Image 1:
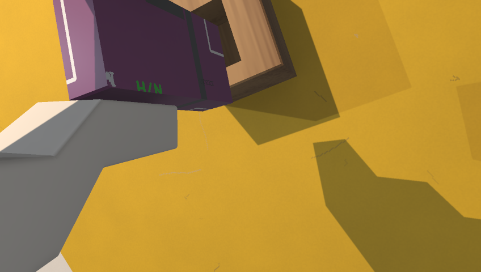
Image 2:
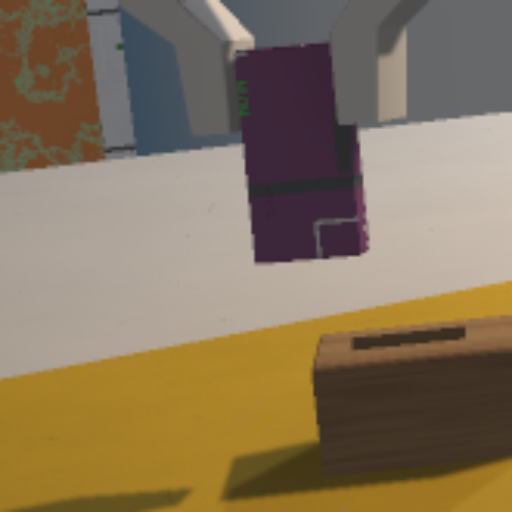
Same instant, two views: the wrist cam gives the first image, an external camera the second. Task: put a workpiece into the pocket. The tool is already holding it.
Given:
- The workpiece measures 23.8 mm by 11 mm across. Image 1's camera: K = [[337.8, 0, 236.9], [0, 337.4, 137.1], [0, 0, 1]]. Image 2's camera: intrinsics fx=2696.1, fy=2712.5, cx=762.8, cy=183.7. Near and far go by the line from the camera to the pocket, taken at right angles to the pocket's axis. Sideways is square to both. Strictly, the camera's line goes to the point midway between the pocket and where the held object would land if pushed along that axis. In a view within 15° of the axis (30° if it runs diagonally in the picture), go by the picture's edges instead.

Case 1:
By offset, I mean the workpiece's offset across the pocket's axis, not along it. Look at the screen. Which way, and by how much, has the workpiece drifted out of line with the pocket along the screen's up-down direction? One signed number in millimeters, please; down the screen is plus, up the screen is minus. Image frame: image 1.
+11 mm
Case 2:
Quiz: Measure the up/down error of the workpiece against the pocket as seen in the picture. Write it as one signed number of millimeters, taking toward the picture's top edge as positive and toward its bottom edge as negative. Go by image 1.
-11 mm
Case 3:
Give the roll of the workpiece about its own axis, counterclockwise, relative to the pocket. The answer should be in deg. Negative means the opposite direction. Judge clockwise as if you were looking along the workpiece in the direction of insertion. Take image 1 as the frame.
-7
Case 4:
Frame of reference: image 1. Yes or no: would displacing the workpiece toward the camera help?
No
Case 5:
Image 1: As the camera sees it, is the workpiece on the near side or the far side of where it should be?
the near side
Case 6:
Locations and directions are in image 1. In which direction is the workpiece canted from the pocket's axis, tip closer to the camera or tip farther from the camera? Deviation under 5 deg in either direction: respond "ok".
ok
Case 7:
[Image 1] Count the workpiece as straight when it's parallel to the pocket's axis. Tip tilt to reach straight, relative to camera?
4° away from the camera.
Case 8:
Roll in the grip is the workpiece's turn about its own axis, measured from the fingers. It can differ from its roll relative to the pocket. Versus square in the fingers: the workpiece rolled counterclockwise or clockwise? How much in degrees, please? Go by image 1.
counterclockwise, 12 deg
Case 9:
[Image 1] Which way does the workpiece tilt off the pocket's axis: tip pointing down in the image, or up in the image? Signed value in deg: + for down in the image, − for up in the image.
-4
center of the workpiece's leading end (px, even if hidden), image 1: [210, 69]
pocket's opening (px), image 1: [215, 35]
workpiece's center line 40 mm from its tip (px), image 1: [108, 40]
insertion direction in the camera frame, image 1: [0.36, -0.01, 0.93]
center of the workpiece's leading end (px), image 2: [313, 257]
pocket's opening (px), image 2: [407, 338]
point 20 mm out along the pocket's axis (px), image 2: [398, 251]
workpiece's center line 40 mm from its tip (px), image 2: [294, 78]
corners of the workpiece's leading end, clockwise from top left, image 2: [257, 264], [267, 259], [367, 250], [359, 255]
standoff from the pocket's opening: 21 mm
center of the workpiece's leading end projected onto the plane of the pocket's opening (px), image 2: [323, 349]
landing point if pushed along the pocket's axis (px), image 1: [235, 80]
